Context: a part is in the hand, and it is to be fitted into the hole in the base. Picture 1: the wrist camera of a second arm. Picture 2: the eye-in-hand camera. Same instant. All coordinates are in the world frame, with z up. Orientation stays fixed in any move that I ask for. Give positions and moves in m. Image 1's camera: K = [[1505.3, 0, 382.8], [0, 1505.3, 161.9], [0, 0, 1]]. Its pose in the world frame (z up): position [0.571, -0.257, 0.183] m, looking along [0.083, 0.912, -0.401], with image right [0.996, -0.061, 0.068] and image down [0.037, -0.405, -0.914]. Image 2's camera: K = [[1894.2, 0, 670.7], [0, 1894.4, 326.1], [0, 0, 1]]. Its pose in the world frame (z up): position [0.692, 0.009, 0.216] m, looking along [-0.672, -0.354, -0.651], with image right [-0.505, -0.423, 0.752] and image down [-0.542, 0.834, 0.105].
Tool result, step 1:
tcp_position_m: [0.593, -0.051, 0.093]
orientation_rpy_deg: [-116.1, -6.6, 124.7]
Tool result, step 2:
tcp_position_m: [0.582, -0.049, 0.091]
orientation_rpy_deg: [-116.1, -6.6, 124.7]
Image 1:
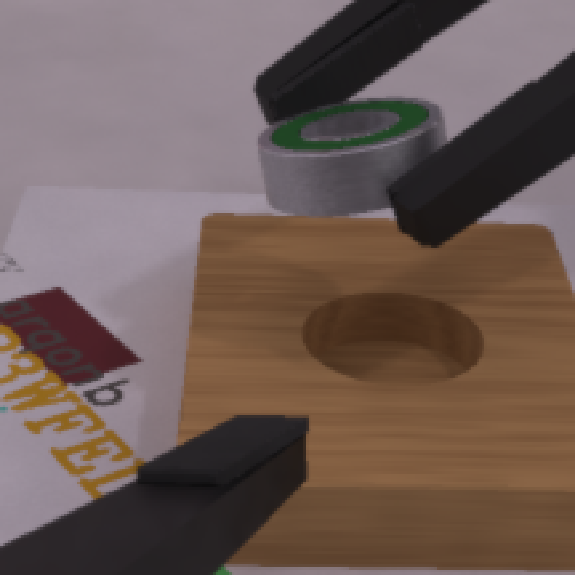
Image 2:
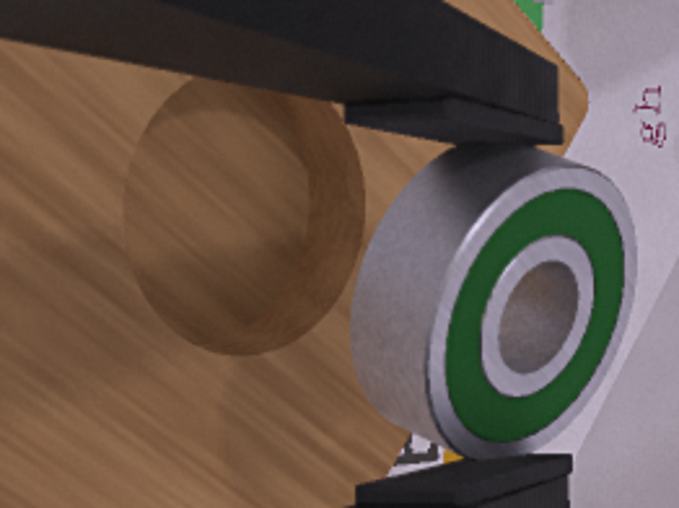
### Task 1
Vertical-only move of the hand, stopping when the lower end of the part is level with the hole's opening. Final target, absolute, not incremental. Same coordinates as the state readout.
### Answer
[0.582, -0.049, 0.065]
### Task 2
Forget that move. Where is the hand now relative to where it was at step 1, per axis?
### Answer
[-0.011, 0.002, -0.002]
